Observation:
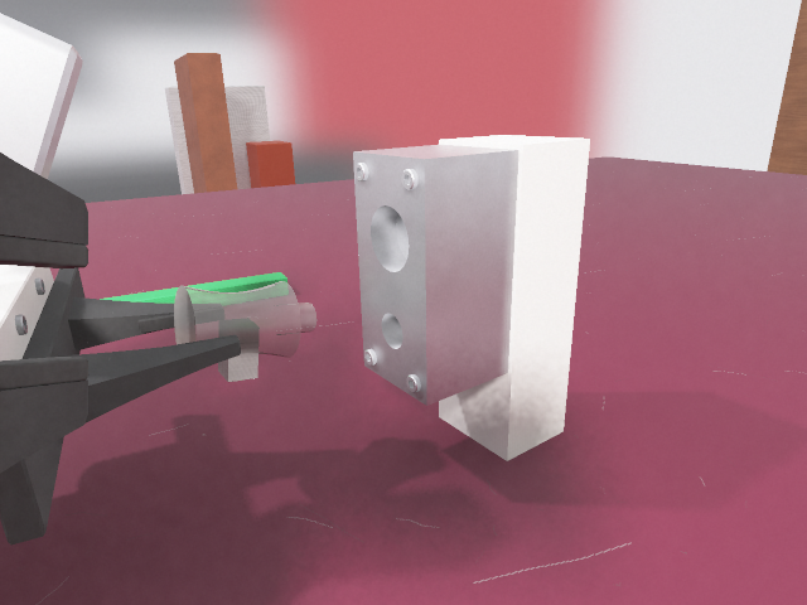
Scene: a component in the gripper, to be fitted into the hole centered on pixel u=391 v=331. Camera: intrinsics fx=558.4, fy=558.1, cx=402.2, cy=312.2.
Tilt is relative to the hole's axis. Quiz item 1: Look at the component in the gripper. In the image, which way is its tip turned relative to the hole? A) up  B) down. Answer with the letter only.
B
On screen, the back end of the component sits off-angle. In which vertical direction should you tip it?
Down
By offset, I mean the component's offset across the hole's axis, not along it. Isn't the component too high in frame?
Yes
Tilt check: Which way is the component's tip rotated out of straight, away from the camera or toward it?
The tip is rotated 2° away from the camera.
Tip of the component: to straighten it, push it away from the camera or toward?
Toward
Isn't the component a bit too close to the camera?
No
